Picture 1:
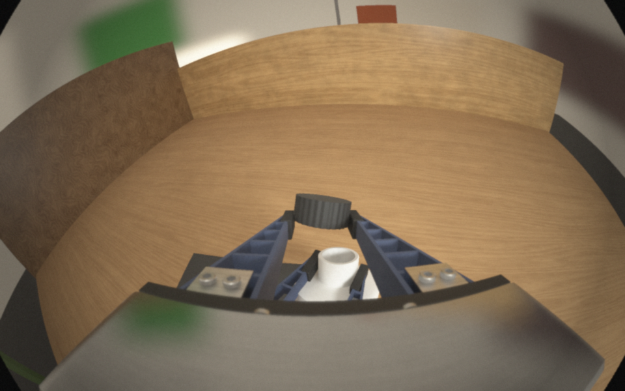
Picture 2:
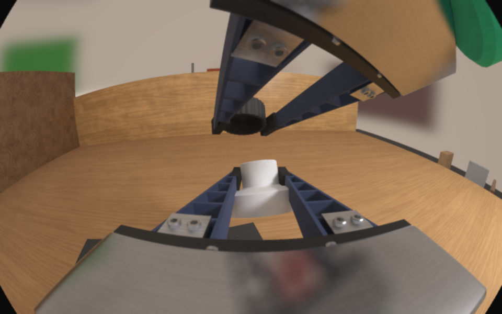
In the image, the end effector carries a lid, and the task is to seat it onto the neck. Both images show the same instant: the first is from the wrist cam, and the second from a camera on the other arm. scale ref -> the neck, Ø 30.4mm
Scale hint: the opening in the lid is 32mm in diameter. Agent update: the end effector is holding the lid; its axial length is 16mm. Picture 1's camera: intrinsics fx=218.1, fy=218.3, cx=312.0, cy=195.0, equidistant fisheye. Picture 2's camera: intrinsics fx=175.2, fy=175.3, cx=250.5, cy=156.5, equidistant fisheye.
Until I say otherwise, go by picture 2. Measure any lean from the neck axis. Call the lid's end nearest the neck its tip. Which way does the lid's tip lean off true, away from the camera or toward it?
Toward
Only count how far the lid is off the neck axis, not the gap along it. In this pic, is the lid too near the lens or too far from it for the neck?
Too near
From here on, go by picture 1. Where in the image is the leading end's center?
(320, 221)
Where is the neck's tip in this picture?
(338, 255)
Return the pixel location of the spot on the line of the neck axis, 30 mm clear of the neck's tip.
(340, 216)
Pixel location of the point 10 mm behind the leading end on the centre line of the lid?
(322, 207)
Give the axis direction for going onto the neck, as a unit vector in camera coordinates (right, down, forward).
[0.00, 0.98, 0.19]
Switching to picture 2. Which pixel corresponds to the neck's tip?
(258, 162)
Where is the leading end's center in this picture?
(243, 125)
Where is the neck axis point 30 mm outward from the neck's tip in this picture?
(253, 129)
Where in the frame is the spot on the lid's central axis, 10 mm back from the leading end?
(243, 114)
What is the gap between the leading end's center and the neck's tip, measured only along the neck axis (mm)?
29
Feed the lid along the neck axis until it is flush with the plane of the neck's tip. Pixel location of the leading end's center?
(247, 161)
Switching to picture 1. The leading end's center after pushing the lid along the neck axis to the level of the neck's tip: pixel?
(320, 260)
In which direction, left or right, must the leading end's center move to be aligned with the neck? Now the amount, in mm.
13 mm right
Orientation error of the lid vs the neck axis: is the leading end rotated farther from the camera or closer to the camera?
closer
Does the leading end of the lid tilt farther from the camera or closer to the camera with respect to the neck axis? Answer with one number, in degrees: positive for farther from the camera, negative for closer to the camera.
-6
